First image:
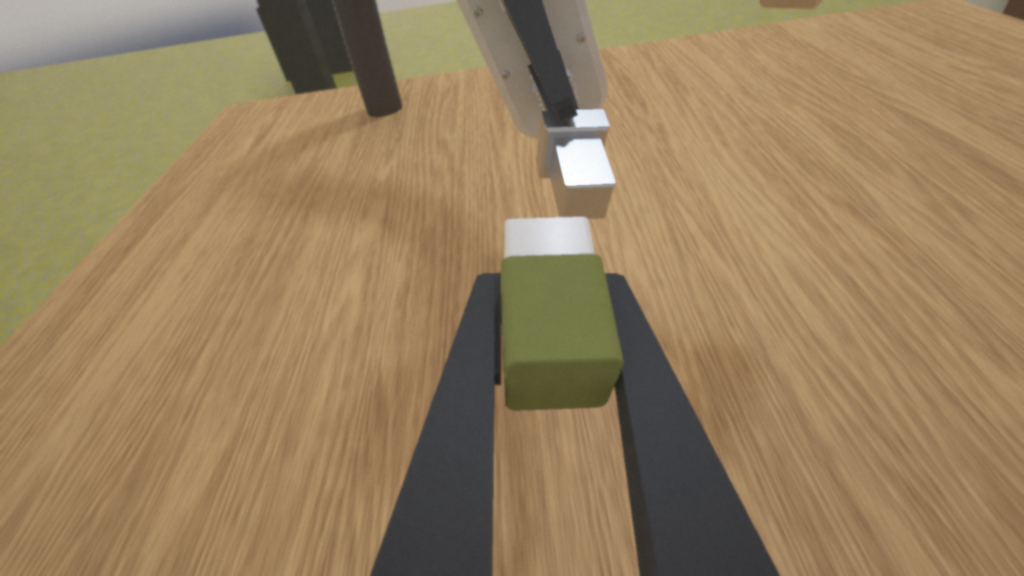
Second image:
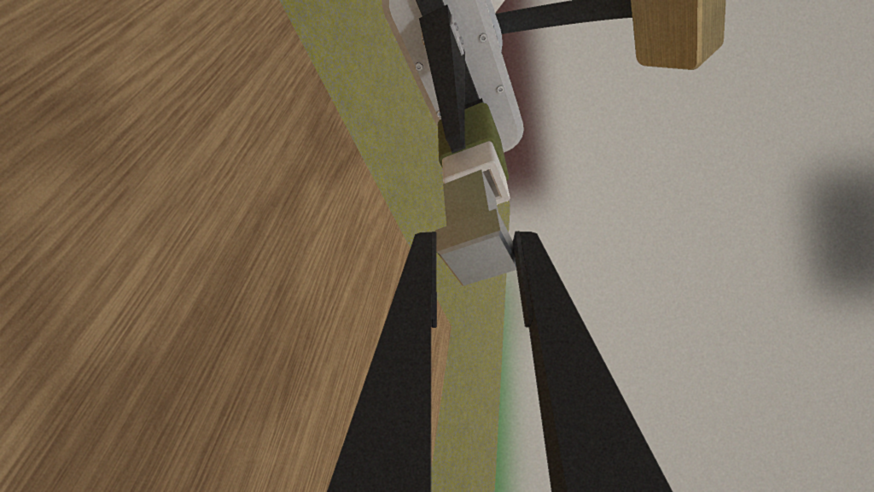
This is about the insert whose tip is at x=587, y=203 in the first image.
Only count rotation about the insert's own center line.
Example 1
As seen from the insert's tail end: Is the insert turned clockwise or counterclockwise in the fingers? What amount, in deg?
Counterclockwise, 25°
